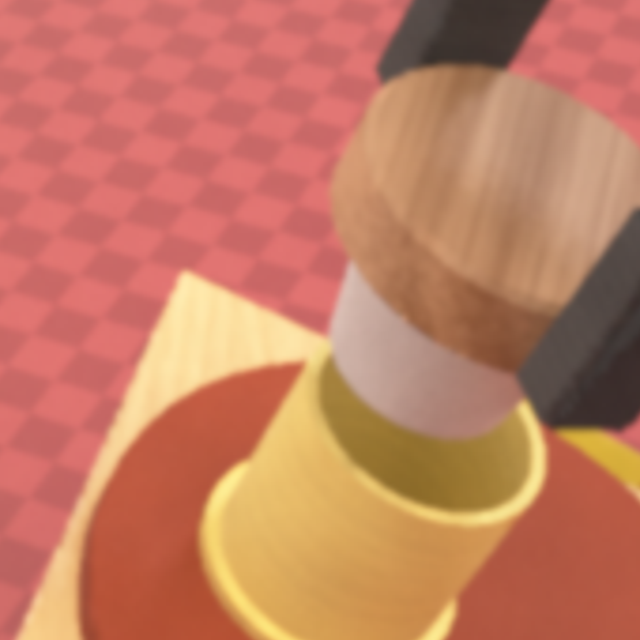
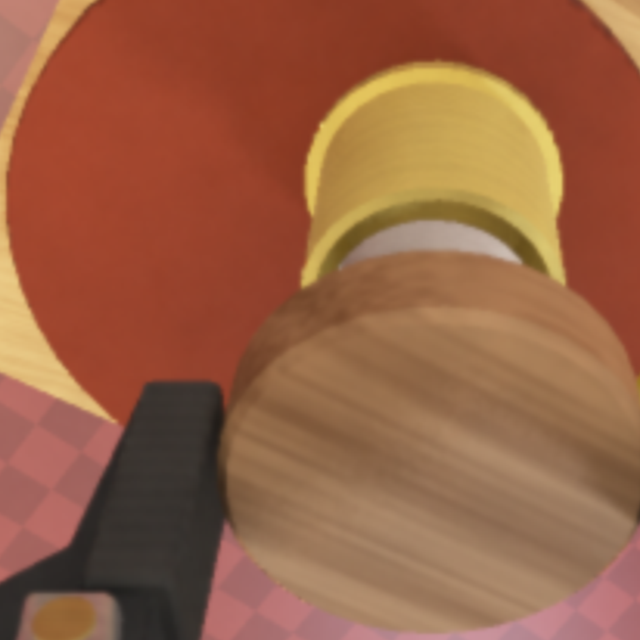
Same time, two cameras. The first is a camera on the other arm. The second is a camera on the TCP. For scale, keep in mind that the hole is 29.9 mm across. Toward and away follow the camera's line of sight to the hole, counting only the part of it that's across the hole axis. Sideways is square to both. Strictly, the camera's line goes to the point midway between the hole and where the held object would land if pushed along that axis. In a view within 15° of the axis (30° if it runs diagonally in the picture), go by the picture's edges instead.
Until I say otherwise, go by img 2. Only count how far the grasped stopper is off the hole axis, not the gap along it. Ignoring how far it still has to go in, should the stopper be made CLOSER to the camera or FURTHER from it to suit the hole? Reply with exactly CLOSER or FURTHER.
FURTHER
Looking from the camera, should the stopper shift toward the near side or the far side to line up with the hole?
Far side
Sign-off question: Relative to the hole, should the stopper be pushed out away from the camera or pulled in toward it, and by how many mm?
Out away from the camera, 6 mm
